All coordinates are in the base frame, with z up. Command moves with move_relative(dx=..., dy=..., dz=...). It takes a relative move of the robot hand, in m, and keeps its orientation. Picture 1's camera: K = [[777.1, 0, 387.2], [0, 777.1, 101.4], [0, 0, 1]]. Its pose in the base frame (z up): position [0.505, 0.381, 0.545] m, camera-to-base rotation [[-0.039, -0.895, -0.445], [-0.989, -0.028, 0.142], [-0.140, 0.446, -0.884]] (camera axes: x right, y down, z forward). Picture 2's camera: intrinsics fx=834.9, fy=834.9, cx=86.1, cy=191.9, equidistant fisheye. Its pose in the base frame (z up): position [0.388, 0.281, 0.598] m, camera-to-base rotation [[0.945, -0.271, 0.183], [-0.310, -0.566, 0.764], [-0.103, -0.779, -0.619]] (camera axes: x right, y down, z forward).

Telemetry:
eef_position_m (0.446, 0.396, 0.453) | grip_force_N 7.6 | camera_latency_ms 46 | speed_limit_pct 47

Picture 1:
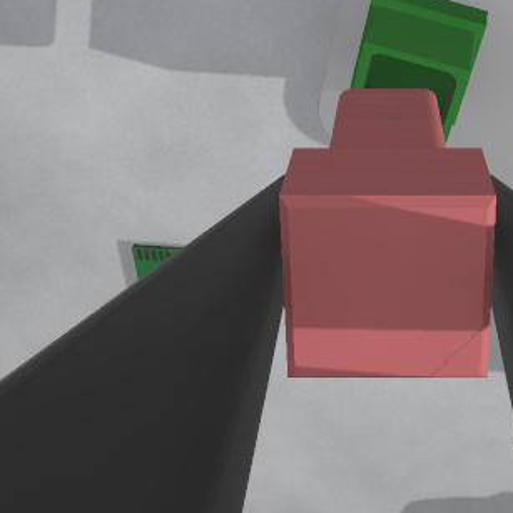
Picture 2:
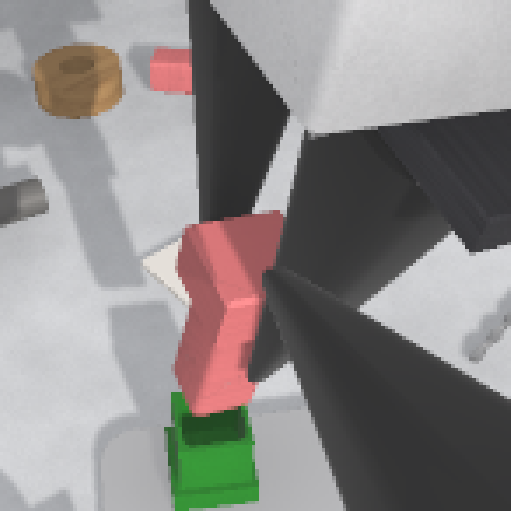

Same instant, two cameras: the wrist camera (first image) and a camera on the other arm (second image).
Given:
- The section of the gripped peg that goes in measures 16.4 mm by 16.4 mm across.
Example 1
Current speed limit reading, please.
47%
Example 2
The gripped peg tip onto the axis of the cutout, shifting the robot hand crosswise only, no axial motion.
move_relative(dx=0.000, dy=-0.001, dz=0.000)
